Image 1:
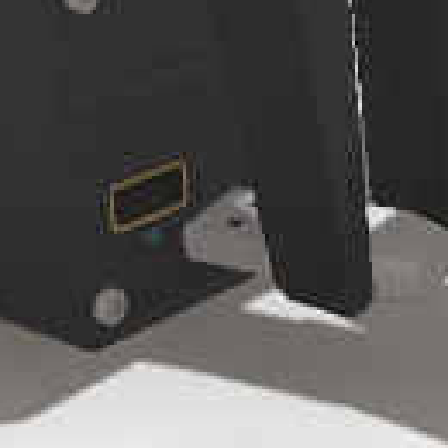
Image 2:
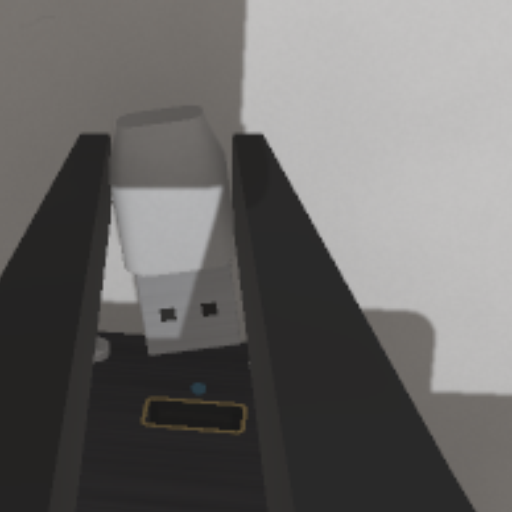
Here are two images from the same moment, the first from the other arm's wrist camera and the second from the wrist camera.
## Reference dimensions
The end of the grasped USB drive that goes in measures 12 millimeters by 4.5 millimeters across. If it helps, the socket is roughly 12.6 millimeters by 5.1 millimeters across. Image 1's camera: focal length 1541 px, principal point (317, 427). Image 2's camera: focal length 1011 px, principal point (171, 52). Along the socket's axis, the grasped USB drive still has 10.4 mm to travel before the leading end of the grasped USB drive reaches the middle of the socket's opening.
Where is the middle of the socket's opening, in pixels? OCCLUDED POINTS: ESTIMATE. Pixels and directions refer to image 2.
(194, 414)

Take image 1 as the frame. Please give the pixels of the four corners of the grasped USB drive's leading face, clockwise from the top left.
(181, 226), (234, 185), (238, 217), (185, 259)

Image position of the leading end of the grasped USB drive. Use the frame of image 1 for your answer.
(210, 222)

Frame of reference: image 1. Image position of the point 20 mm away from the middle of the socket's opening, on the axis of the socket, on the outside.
(268, 228)

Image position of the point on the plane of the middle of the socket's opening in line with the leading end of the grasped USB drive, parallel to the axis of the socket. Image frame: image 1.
(150, 205)

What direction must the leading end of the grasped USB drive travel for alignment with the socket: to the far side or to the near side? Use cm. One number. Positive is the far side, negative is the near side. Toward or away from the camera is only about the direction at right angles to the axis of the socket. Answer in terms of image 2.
-0.1

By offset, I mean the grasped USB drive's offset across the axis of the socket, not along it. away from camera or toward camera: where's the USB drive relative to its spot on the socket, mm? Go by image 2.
away from camera, 1 mm

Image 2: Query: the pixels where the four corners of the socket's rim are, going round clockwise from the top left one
(150, 399), (243, 406), (240, 431), (144, 423)

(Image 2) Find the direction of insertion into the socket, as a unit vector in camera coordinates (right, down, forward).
[0.00, 0.95, 0.30]

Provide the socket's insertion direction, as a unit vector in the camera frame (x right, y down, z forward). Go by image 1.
[-0.78, -0.28, 0.56]

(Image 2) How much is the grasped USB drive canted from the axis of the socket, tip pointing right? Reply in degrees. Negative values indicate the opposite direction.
8

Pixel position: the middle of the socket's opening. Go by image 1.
(149, 196)

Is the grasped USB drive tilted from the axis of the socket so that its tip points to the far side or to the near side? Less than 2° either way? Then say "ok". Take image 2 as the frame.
ok

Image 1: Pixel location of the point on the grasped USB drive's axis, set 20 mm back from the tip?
(350, 249)

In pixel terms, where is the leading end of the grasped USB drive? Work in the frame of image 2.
(194, 341)

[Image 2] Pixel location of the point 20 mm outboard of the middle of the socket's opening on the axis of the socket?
(195, 281)

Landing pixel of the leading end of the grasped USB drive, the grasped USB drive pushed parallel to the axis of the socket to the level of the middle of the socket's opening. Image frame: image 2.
(194, 408)

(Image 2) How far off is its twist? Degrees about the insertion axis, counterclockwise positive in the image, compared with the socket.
+7

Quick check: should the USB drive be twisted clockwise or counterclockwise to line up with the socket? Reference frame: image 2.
clockwise
